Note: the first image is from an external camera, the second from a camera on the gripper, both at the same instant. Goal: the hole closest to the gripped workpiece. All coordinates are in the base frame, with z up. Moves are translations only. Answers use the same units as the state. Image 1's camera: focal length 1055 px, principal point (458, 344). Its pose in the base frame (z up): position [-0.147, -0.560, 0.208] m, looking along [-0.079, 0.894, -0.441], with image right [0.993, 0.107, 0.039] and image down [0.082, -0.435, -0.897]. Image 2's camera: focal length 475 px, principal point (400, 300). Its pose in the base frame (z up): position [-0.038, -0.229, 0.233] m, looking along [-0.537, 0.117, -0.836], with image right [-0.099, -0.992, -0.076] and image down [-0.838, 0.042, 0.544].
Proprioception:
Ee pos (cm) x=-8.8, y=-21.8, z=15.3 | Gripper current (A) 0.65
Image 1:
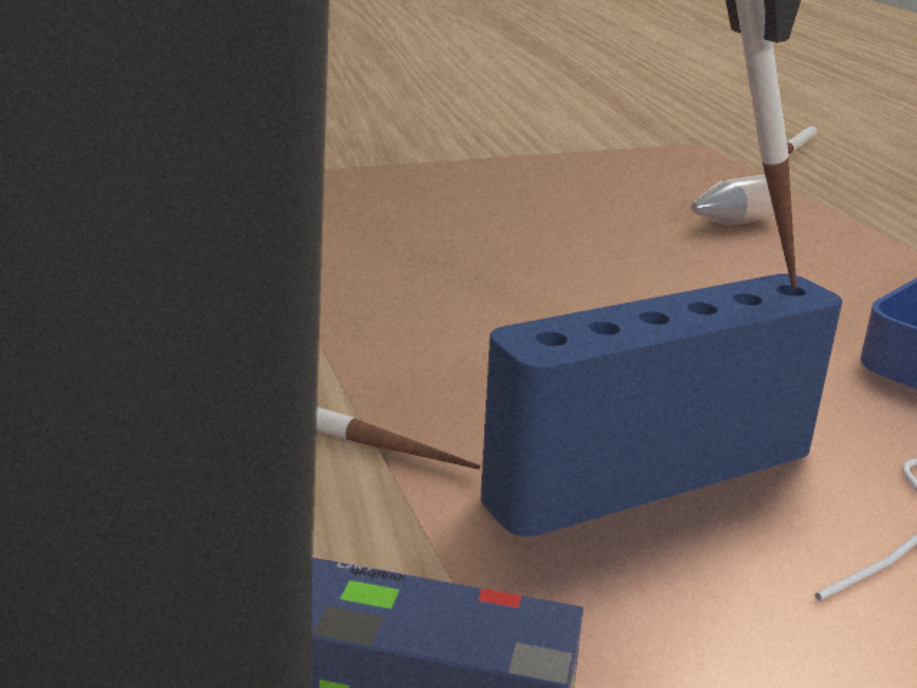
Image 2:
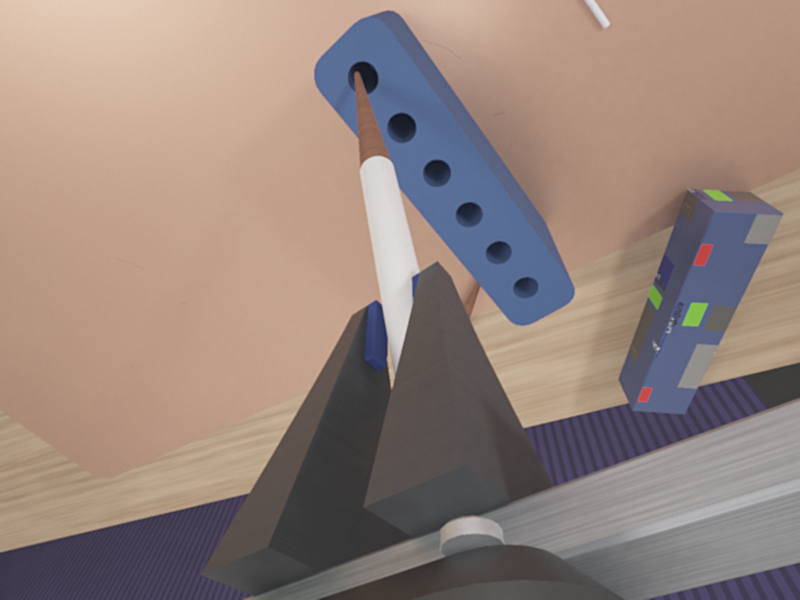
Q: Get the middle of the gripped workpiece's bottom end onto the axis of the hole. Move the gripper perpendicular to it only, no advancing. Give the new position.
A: x=-8.9, y=-22.0, z=15.3
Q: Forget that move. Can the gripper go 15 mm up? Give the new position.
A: x=-8.8, y=-21.8, z=16.8
